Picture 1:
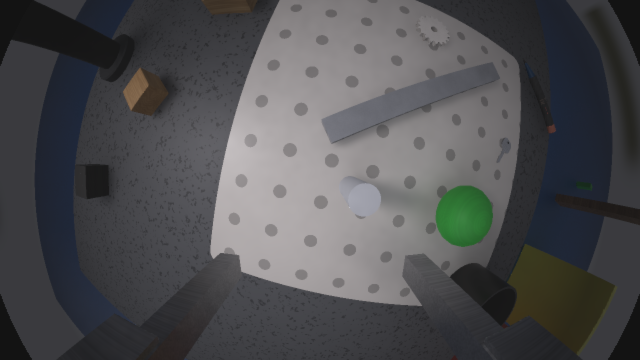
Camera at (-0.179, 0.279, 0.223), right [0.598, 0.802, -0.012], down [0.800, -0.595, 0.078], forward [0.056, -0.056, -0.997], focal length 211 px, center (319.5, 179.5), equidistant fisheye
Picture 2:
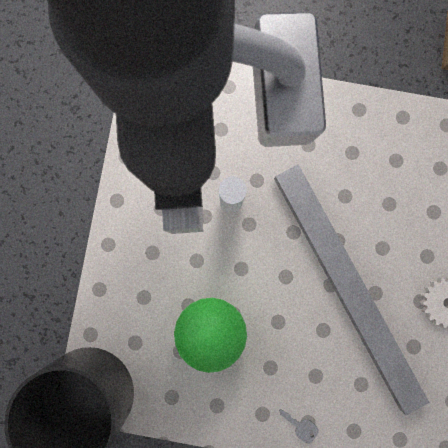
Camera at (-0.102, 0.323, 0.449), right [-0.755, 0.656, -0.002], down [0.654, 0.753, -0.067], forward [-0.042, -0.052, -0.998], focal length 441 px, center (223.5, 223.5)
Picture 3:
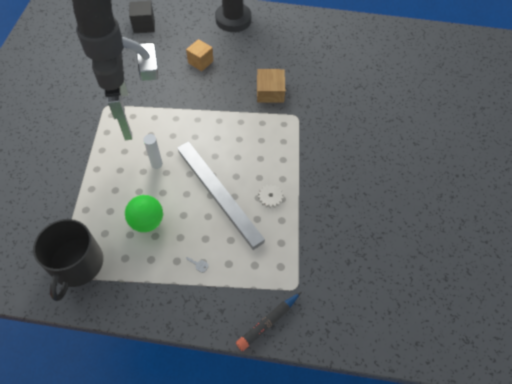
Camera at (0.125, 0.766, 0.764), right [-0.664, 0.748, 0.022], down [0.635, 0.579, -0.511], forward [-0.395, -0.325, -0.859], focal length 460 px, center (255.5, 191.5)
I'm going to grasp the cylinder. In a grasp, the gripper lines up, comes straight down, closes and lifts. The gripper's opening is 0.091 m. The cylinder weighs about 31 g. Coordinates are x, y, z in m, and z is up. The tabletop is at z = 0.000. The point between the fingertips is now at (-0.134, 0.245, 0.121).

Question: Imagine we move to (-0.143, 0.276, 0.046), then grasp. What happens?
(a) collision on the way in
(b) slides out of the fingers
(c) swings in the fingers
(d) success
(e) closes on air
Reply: d
